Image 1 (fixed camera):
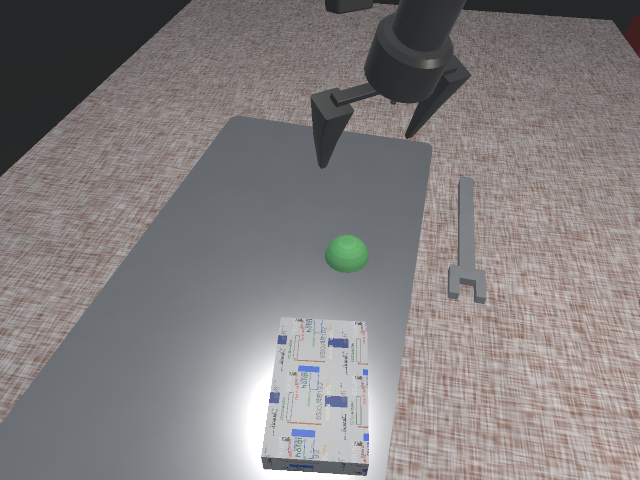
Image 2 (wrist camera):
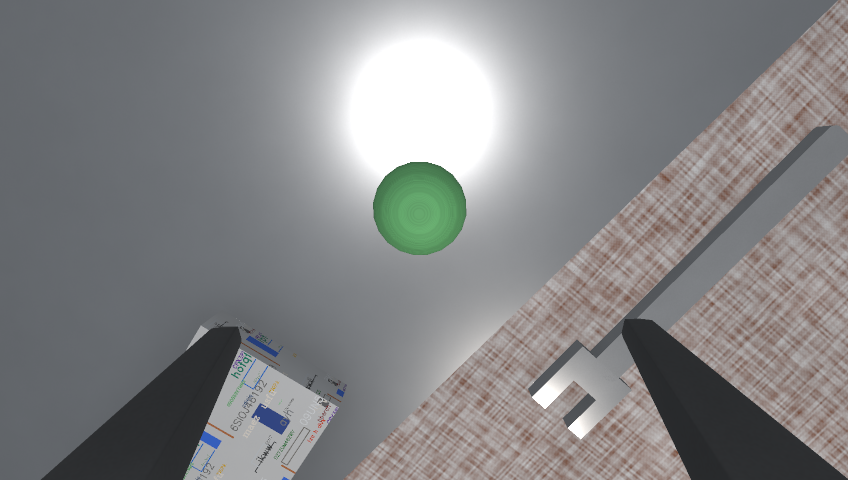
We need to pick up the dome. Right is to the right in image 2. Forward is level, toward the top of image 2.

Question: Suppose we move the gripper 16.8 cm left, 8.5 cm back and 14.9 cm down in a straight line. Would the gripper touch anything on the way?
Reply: Yes.
